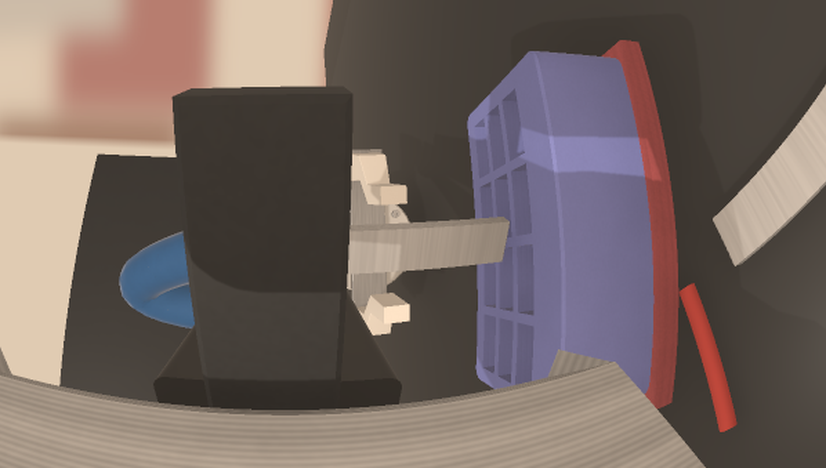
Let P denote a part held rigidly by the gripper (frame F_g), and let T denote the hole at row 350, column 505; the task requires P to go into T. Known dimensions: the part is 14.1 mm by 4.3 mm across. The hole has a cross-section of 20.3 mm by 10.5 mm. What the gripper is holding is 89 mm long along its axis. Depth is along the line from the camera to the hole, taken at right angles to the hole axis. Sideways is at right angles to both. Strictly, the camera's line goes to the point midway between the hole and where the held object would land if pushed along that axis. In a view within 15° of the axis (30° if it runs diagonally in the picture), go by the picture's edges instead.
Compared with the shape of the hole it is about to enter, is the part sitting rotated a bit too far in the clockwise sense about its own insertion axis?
Yes
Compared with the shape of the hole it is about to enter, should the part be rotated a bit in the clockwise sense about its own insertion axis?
No
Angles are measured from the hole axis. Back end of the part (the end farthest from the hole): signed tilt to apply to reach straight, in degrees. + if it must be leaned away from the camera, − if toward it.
4°
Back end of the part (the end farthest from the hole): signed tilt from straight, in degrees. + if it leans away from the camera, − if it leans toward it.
-4°
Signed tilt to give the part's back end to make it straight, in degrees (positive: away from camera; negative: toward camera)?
+4°
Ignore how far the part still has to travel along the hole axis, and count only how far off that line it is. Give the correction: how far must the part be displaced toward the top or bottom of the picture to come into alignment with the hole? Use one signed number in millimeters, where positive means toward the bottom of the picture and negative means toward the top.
+36.1 mm
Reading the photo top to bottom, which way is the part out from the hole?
Toward the top
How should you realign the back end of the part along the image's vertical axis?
Tilt it up
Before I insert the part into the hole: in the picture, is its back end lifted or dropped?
Dropped
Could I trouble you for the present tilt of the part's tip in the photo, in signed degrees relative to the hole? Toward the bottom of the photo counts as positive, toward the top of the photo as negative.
-2°
